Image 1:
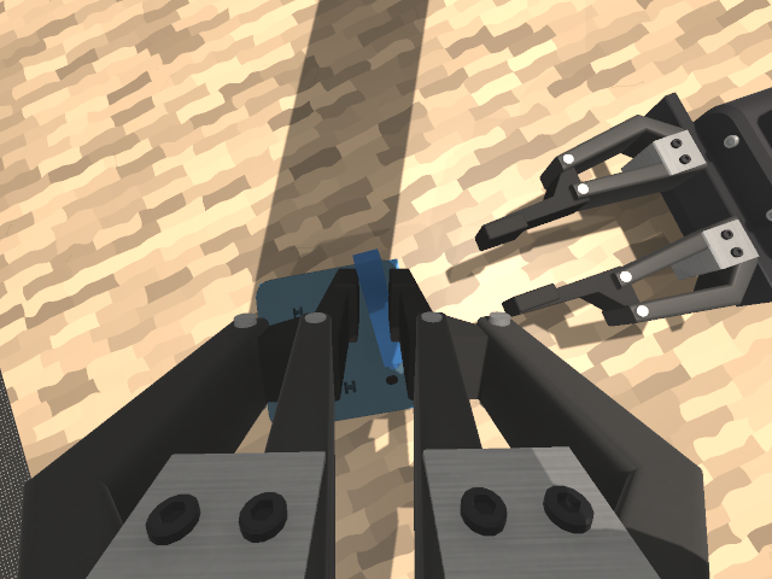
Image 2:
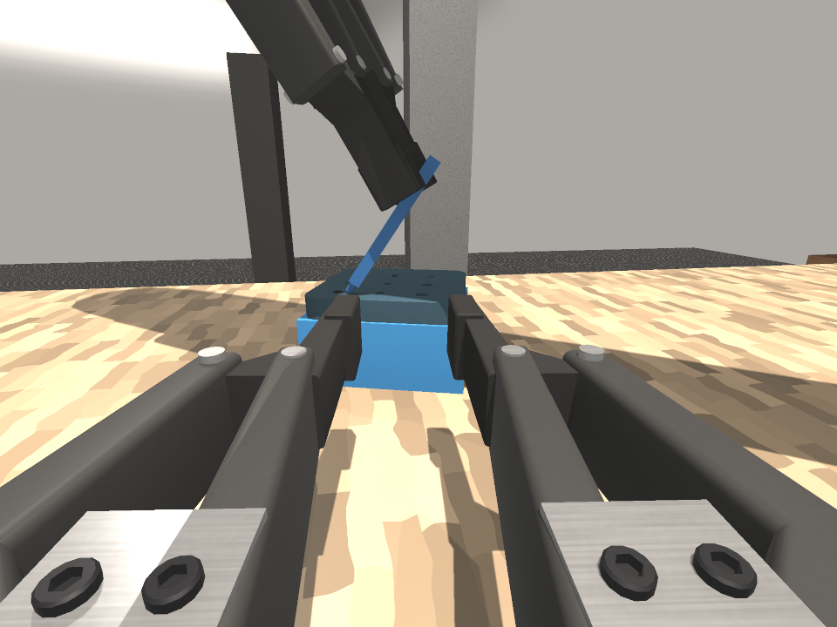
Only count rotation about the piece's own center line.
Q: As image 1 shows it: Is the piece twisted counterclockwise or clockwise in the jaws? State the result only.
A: counterclockwise

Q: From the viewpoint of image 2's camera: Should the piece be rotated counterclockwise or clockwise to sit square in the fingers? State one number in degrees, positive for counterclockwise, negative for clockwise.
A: -11

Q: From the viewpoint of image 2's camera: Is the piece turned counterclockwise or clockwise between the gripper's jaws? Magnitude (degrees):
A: counterclockwise, 11°
